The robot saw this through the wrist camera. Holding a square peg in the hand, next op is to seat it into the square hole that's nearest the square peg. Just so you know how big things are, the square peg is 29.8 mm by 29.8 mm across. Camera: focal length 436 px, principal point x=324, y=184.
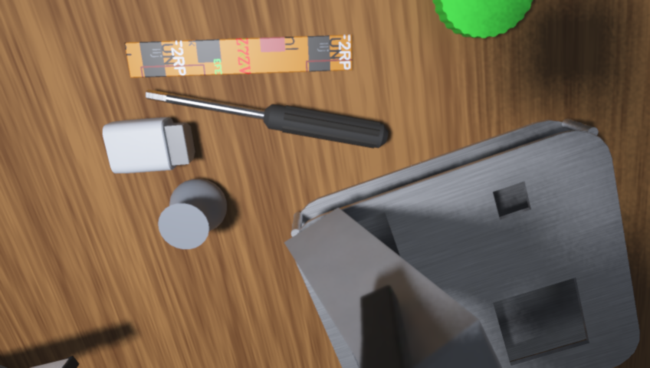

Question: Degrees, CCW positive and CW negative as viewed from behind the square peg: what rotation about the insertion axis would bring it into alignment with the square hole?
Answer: -7.8°
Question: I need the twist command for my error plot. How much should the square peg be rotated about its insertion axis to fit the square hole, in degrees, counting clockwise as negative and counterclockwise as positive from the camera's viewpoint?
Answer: -7.8°
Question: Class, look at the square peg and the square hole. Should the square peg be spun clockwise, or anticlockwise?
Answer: clockwise
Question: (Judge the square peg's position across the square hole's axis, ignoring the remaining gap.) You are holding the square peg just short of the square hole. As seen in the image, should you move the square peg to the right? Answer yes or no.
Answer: Yes
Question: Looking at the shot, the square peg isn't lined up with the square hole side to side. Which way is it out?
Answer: Left
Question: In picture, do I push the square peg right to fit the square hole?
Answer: Yes
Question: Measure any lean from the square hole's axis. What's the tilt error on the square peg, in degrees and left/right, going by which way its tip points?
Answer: 17.3° left
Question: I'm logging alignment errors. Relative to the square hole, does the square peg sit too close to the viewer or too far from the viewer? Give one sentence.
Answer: It sits too close to the viewer.
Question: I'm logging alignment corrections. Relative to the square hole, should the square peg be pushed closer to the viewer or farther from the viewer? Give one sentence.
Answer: It should be pushed farther from the viewer.
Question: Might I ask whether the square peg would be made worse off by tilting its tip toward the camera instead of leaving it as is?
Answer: No
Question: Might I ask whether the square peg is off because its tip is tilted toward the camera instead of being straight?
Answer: No
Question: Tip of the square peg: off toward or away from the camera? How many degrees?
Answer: Away, 4.4°
